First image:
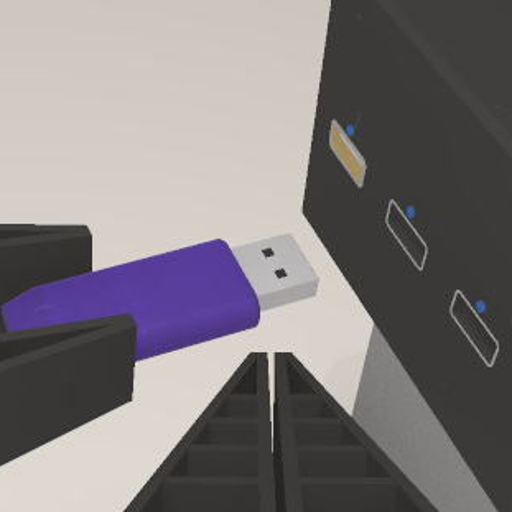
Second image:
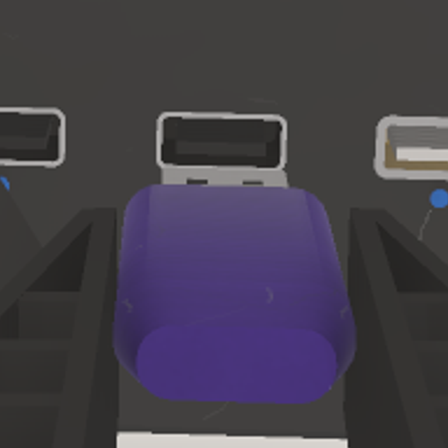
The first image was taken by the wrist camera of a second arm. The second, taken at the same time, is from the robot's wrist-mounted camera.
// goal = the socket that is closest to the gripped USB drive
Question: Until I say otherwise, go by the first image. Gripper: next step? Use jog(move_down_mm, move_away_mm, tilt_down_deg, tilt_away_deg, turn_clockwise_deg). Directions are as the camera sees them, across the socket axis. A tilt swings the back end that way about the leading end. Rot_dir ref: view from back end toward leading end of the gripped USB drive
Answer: jog(-0.2, 0.0, 0, 0, 0)
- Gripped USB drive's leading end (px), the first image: (303, 264)
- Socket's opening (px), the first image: (406, 234)
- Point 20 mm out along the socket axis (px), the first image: (305, 262)
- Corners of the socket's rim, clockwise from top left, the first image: (391, 200), (426, 248), (420, 269), (387, 222)
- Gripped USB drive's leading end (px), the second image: (223, 190)
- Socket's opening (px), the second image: (221, 142)
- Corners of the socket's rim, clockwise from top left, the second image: (162, 116), (282, 120), (280, 168), (160, 164)
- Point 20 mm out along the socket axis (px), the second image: (224, 190)
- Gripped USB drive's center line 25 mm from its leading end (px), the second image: (228, 262)
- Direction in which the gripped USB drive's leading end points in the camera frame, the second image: [0.02, -0.30, 0.95]
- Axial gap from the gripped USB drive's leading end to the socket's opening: 21 mm
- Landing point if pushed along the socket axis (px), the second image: (219, 141)
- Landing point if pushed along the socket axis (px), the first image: (406, 235)
